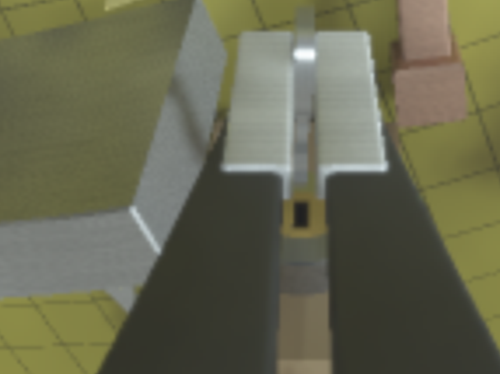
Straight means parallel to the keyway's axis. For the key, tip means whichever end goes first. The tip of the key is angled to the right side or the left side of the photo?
It is angled to the left side.
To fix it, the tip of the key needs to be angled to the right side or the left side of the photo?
It needs to be angled to the right side.
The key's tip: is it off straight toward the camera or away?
Toward, by 5°.
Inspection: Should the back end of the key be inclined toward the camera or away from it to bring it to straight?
The back end should be inclined 5° toward the camera.
